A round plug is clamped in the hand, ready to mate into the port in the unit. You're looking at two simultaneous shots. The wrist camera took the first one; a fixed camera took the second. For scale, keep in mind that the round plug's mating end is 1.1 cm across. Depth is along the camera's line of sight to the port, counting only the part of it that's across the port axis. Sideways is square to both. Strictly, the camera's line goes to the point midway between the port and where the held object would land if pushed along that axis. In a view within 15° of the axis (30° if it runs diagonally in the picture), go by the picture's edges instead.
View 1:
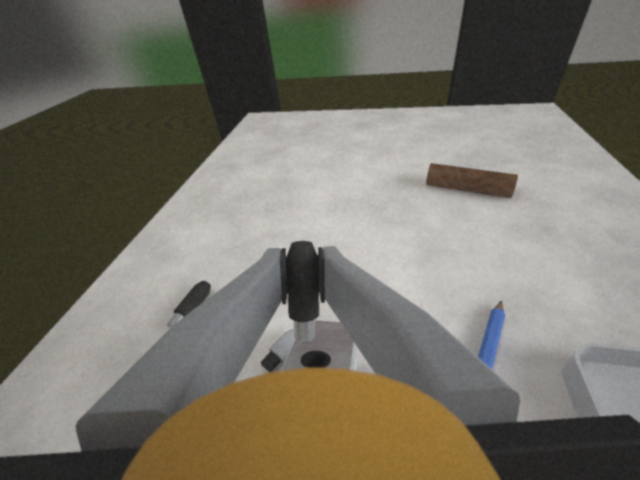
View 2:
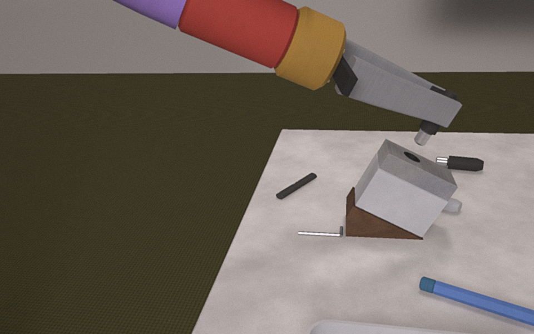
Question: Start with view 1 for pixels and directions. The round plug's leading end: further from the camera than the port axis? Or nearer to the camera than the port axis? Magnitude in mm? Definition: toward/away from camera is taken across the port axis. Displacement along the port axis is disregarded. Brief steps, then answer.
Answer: View 1: leading end at (304, 338), port at (315, 359)
View 2: leading end at (418, 143), port at (412, 157)
Let g be the gap along the axis, d the offset away from view 1's camera, and s the offset to the right in view 1
s ≈ -5.5 mm
In view 1 it looks 10.3 mm out along the axis: 0.81 g + 0.58 d + 0.01 s = 10.3
In view 2 it looks -1.8 mm across the axis (right is positive): 0.86 d + 0.5 s = -1.8
Solving: g = 12.0 mm, d = 1.1 mm
So: further, 1.1 mm
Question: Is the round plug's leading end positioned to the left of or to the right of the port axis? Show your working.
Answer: Leading end at (304, 338), port at (315, 359)
Gap along the axis ≈ 11.9 mm
Pushed straight in, it lands at (305, 358)
Its miss has a component of 10.3 px to the left
Scale that way ≈ 1.89 px/mm
Offset = 10.3 / 1.89 = 5.4 mm
So: left
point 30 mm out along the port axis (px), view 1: (314, 307)
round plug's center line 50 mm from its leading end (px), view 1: (301, 246)
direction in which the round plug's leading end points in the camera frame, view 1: [0.02, 0.97, 0.25]
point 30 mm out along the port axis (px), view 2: (430, 128)
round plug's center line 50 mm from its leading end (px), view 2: (451, 93)
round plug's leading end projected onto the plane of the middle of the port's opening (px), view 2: (411, 154)
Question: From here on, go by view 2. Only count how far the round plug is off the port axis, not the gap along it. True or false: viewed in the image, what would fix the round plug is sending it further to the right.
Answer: True
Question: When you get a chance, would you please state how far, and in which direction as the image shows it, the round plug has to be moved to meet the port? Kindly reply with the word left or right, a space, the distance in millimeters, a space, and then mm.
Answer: right 1.8 mm
